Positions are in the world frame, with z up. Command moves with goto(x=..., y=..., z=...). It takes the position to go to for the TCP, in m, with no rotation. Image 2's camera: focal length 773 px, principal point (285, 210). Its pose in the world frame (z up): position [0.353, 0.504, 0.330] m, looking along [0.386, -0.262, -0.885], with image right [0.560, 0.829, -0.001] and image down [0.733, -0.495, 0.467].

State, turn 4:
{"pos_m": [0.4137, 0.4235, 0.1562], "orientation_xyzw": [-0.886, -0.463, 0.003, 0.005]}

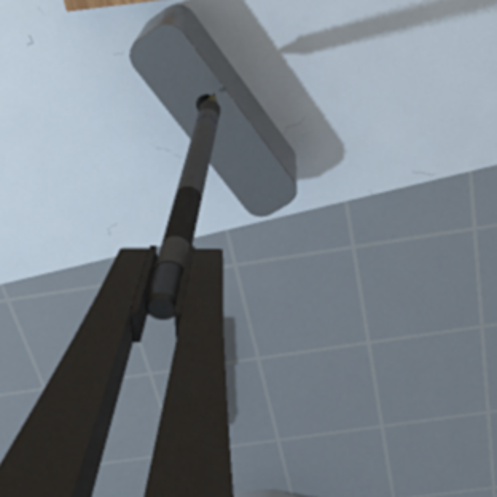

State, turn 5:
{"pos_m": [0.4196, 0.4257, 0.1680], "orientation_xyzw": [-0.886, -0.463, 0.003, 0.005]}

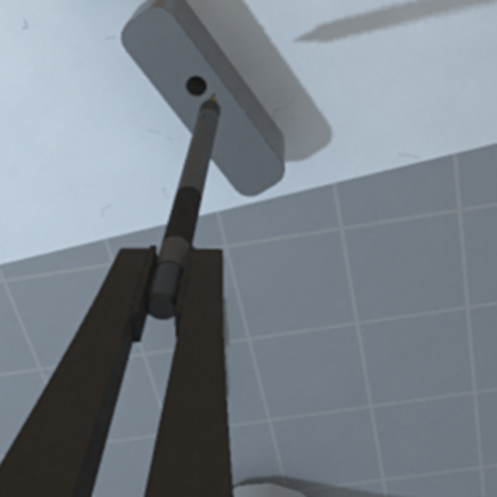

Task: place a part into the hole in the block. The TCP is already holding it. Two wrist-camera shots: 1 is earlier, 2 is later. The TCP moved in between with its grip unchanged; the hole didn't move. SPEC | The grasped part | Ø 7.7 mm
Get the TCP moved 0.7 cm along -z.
goto(x=0.4196, y=0.4257, z=0.1610)
